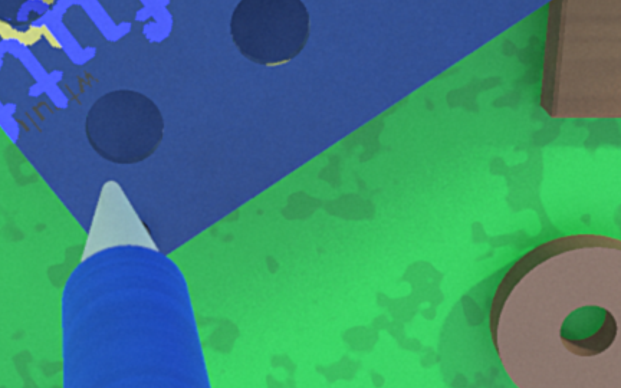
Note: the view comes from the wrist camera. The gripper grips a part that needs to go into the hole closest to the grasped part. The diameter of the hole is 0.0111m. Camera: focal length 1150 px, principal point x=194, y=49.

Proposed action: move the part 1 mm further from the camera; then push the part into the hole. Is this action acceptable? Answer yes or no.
No. Tilt the part's rear end 7 degrees to the left, pivoting on its tip. Then make that move, and push it straight in.
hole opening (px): x=124, y=127
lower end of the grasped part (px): x=111, y=189
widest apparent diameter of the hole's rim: 78 px
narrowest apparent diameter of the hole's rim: 74 px
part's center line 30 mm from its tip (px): x=127, y=320
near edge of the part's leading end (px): x=112, y=181
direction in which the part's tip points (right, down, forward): [-0.12, -0.30, 0.95]
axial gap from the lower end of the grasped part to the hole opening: 26 mm
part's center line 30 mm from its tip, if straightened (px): x=89, y=309
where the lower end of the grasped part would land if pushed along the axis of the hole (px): x=124, y=119
